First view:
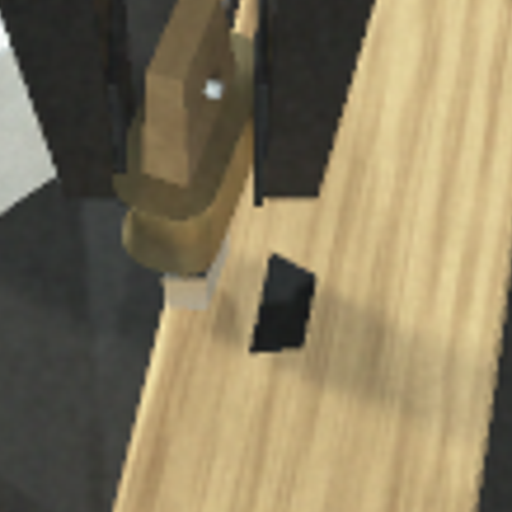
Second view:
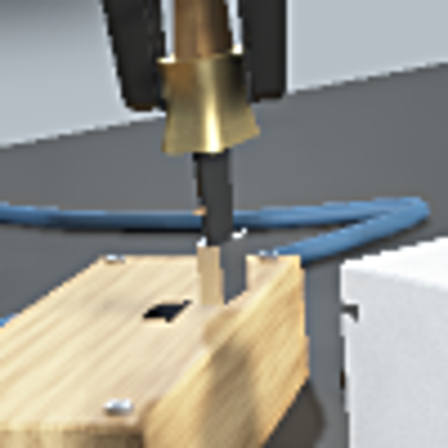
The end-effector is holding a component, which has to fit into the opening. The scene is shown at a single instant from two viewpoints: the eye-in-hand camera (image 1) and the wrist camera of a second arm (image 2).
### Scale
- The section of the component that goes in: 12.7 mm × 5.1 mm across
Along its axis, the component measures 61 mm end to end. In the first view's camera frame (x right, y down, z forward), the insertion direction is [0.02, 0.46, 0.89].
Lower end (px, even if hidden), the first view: (201, 273)
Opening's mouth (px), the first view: (285, 306)
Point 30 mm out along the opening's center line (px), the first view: (290, 211)
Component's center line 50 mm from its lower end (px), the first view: (188, 88)
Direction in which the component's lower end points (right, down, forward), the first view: [0.02, 0.46, 0.89]
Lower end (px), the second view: (223, 297)
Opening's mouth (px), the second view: (165, 311)
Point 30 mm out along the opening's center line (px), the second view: (150, 148)
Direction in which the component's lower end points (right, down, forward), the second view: [0.07, 0.96, 0.25]
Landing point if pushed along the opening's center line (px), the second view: (224, 312)
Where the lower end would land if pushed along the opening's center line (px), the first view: (201, 281)

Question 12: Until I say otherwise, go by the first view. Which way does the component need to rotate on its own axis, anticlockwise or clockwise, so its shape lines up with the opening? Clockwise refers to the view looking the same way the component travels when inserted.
Anticlockwise

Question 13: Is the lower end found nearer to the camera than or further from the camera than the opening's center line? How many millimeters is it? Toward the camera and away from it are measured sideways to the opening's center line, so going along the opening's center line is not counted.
Further, 3.7 mm
